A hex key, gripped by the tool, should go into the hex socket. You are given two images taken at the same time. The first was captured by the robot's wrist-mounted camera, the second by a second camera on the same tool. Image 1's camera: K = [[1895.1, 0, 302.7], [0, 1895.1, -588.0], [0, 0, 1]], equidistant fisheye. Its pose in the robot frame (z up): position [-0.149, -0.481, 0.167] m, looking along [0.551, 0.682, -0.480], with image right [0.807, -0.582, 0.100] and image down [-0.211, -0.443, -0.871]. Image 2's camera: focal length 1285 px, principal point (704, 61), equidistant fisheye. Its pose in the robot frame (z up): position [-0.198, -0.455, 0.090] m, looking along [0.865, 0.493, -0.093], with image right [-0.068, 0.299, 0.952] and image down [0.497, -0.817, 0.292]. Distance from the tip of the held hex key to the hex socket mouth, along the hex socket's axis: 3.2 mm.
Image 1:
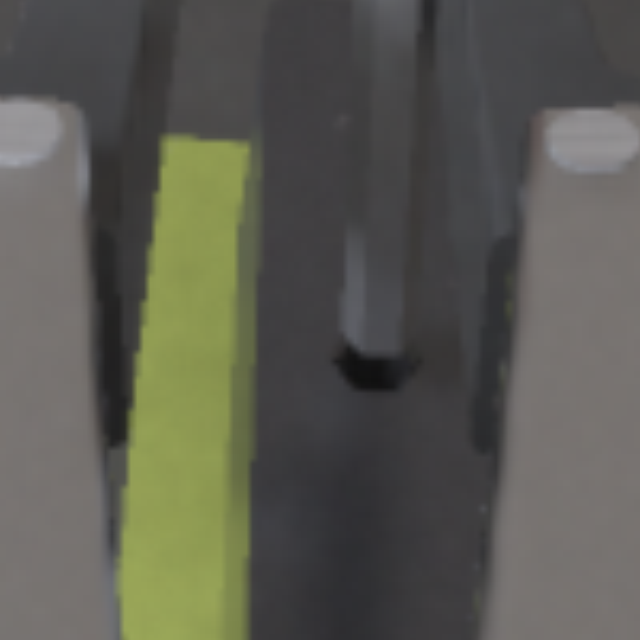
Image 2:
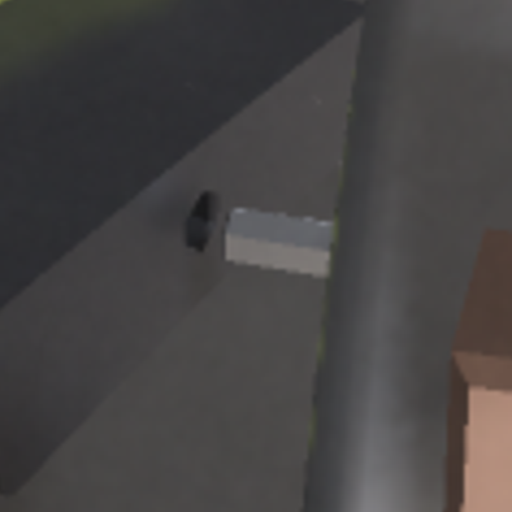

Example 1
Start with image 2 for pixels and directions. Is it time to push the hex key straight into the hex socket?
No. Tilt the hex key's back end 11 degrees down in the image and 6 degrees closer to the camera, pivoting on its leading end. Then slide it straight in.
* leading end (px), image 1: (379, 335)
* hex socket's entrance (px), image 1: (376, 358)
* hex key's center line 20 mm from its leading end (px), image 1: (389, 141)
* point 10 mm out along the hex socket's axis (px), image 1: (393, 288)
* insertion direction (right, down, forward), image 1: [-0.10, 0.87, 0.48]
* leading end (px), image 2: (230, 233)
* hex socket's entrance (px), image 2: (201, 223)
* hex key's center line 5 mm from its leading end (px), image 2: (278, 241)
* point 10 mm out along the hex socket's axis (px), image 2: (290, 258)
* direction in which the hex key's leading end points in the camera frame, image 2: [-0.99, -0.13, -0.06]
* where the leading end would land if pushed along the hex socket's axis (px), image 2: (201, 222)
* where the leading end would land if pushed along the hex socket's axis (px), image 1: (374, 357)

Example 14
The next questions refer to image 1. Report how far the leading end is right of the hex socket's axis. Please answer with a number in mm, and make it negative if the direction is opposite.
-0.2

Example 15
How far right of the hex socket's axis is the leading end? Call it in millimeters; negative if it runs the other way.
-0.2

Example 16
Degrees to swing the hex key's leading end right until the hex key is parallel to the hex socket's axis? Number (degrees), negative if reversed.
-7

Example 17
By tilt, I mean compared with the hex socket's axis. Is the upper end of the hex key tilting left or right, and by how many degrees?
Left, 7 degrees
